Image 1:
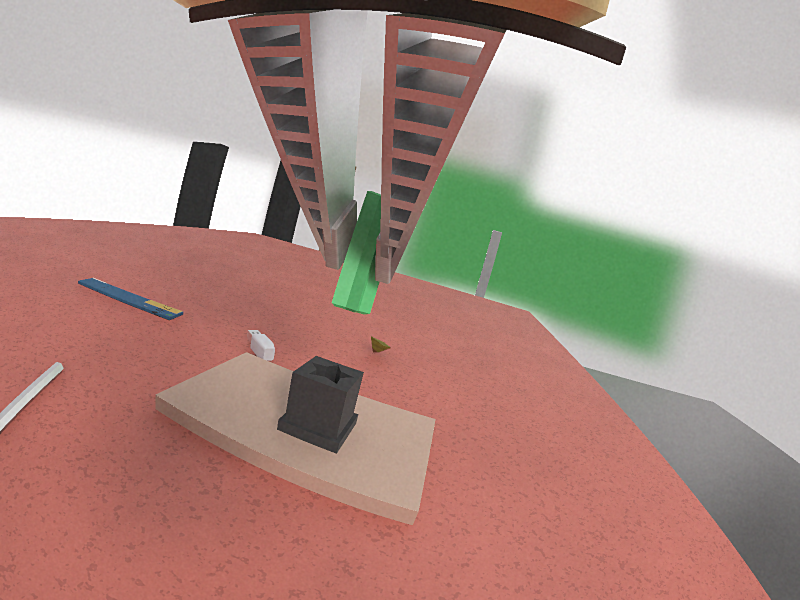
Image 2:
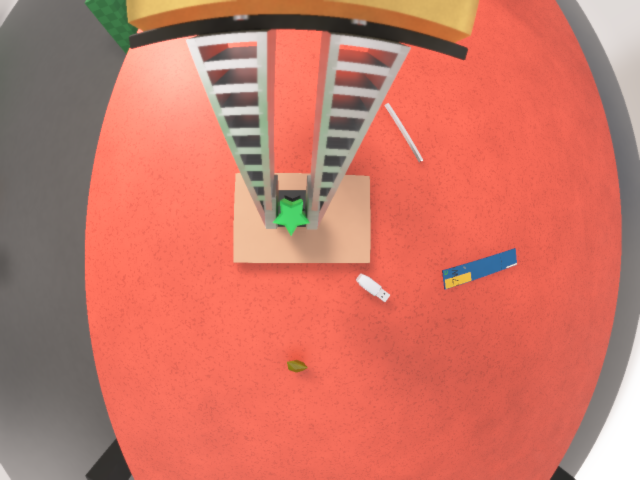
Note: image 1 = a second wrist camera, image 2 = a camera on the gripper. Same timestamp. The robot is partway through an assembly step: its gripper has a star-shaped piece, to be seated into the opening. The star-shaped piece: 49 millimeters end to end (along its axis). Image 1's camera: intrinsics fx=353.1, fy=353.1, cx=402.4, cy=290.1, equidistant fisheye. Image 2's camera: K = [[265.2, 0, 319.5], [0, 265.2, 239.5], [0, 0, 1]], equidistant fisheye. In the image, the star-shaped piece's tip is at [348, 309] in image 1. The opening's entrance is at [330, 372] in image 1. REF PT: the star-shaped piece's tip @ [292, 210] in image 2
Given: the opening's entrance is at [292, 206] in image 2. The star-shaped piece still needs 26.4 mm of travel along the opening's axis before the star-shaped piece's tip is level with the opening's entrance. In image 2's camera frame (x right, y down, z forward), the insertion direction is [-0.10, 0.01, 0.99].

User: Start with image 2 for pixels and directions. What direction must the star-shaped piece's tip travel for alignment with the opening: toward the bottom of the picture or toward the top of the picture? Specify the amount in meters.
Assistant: up, 0.006 m
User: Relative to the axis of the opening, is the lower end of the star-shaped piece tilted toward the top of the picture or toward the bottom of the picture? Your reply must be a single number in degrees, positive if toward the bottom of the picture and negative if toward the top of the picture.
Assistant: -10
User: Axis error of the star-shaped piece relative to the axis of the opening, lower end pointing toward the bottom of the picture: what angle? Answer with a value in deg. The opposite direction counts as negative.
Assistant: -10
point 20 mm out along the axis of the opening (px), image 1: [340, 327]
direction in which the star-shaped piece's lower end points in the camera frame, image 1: [-0.29, 0.96, -0.04]
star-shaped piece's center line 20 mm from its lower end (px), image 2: [292, 212]
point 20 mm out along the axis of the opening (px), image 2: [292, 202]
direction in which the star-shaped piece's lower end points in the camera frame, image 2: [-0.09, -0.18, 0.98]
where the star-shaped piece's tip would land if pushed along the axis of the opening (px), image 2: [292, 214]
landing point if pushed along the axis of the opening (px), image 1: [334, 367]
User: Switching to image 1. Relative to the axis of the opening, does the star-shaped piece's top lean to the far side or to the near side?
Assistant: far side
